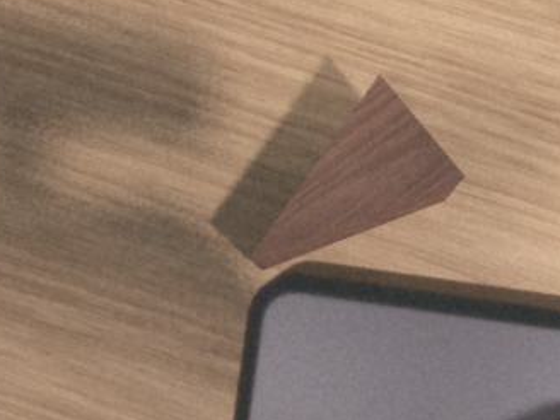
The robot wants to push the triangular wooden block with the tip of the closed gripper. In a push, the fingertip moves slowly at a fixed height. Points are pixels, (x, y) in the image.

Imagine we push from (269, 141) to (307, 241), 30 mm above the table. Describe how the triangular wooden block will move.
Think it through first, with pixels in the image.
In the image, it goes mostly down.
The center of mass is at (362, 182). Projected to the push's height, it's at (363, 177).
The push's line passes left of the center of mass.
Pushing down, left of the center of mass, turns it counterclockwise.
Answer: It slides, and turns counterclockwise by about 30° (seen from above).
